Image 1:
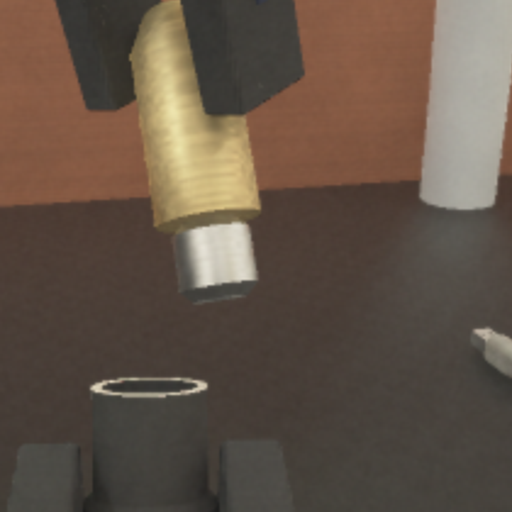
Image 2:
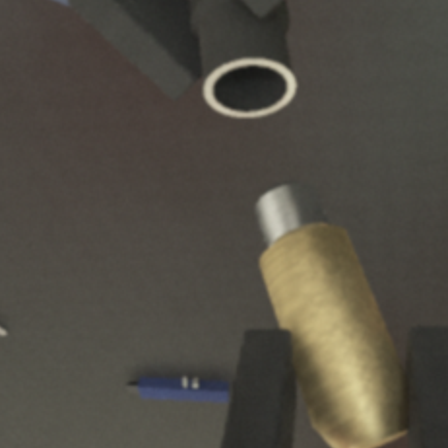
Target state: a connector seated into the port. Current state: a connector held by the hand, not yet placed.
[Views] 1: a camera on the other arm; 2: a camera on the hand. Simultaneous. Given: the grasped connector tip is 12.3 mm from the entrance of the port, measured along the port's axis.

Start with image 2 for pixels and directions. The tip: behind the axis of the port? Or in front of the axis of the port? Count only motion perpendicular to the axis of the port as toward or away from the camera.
Behind
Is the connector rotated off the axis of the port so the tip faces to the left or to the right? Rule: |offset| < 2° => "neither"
Left
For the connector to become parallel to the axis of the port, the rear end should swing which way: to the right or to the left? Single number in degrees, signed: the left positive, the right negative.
9.8
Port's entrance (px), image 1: (149, 386)
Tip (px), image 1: (220, 298)
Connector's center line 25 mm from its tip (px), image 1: (198, 161)
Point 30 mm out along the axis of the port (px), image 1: (147, 187)
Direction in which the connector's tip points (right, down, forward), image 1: [0.15, 0.98, -0.15]
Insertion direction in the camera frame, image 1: [0.01, 1.00, -0.04]
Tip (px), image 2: (283, 193)
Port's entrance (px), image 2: (250, 89)
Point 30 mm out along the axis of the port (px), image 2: (270, 230)
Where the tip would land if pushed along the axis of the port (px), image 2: (275, 145)
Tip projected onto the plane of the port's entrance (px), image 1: (221, 369)
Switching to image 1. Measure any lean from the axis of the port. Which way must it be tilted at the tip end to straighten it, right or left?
left
